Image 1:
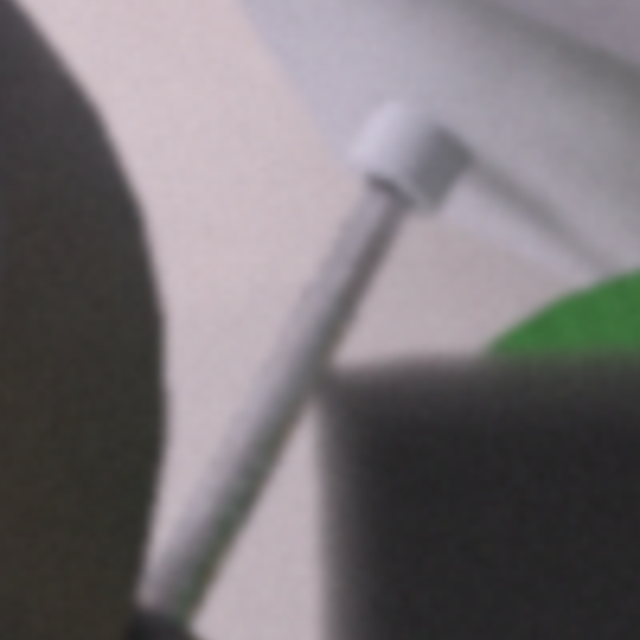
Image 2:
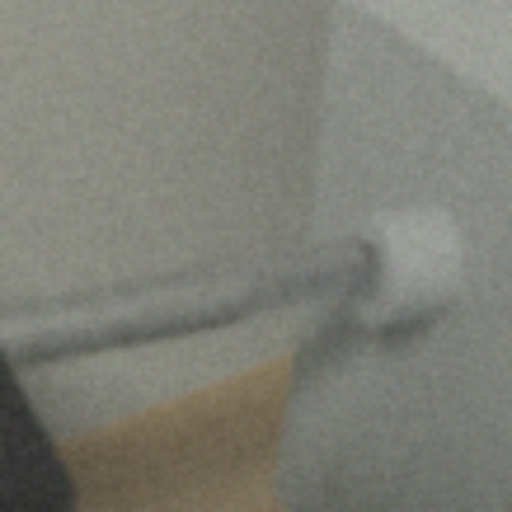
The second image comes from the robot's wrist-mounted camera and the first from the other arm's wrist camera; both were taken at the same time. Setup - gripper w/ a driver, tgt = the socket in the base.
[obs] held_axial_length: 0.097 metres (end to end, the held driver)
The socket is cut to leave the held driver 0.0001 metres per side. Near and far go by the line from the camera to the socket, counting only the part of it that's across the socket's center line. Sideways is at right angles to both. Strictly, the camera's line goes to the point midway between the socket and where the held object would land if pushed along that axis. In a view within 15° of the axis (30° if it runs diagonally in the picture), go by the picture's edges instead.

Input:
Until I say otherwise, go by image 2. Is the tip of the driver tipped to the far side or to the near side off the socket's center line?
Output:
near side
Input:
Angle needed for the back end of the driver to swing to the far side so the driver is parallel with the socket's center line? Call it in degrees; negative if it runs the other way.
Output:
-2.5
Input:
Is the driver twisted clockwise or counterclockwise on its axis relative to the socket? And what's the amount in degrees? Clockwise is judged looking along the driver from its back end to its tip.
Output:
Unclear from this view: probably between 12.0° clockwise and 18.0° counterclockwise. I'd look again from closer, or from another side.
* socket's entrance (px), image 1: [390, 189]
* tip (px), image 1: [388, 196]
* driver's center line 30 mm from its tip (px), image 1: [216, 517]
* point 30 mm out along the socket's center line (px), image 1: [193, 500]
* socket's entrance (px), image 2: [368, 272]
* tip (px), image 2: [359, 261]
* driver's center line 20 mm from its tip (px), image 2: [110, 317]
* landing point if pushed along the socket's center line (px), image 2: [363, 261]
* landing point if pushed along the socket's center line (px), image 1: [390, 193]
